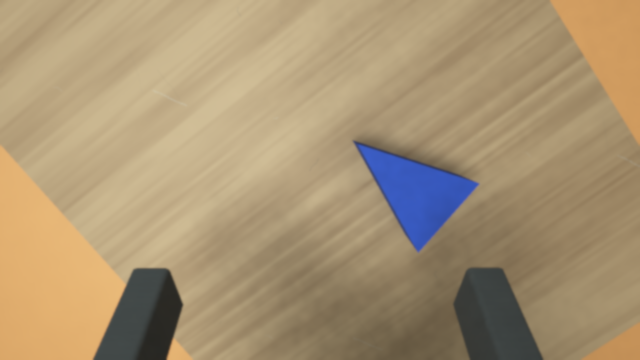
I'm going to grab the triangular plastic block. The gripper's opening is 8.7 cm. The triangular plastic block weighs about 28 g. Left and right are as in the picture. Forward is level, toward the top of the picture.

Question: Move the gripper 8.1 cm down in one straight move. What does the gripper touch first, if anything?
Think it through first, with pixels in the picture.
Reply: Path of the gripper's tip: [318, 287] to [318, 218]
Height above the table: 8.4 cm to 0.3 cm
After 5.2 cm, a finger hits the triangular plastic block at [416, 249].
Answer: The triangular plastic block

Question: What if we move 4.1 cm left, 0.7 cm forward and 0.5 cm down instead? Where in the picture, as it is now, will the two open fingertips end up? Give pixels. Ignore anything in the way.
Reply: [51, 259] and [325, 258]

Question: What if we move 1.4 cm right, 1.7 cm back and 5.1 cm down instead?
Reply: [252, 274] and [447, 273]
